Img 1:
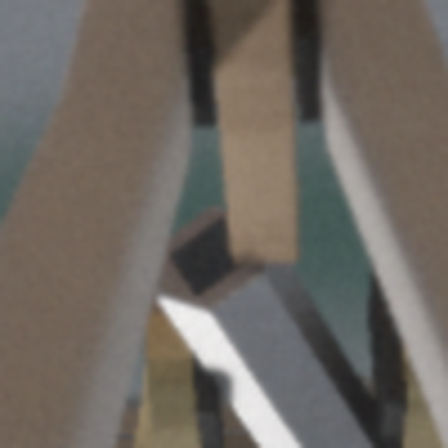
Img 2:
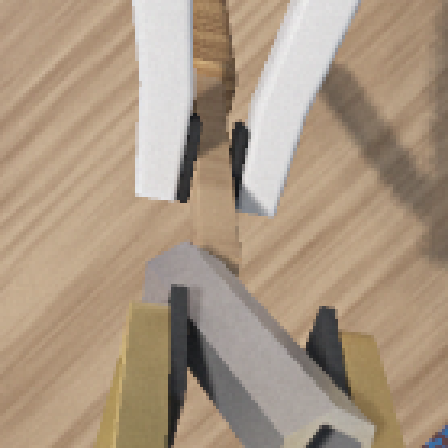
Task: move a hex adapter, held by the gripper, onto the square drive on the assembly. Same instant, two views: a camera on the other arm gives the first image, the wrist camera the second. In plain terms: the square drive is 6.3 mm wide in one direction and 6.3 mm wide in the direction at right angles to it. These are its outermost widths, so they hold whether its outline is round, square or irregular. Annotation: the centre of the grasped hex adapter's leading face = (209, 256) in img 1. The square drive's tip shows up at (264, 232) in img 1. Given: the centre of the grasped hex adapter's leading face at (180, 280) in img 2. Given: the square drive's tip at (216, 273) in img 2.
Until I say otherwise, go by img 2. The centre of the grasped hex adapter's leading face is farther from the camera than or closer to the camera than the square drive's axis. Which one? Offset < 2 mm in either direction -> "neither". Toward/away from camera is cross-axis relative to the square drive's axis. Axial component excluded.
neither

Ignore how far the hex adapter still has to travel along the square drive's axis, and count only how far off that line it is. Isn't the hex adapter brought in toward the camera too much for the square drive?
Yes

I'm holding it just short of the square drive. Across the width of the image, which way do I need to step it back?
To the right.

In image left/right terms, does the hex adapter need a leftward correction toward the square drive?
No

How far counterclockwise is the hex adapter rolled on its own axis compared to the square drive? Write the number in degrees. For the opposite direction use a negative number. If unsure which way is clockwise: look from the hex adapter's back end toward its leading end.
-28

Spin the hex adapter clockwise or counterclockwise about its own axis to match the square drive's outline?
Counterclockwise

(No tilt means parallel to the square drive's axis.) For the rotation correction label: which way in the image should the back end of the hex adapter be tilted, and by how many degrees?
Left, 20°

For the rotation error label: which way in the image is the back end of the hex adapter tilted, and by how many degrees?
Right, 20°

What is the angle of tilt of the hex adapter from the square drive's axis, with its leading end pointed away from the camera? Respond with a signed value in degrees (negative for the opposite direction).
4
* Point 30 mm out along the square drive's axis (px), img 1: (272, 373)
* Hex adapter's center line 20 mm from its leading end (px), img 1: (282, 368)
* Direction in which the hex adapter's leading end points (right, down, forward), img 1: [-0.41, -0.73, -0.55]
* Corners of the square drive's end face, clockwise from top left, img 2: (199, 251), (241, 258), (233, 294), (191, 288)
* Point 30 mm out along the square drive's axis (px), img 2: (224, 402)
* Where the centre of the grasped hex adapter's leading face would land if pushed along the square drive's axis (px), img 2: (180, 266)
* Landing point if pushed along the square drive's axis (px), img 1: (207, 236)

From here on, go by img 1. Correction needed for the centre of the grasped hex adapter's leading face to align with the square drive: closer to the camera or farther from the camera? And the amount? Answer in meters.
0.0000 m
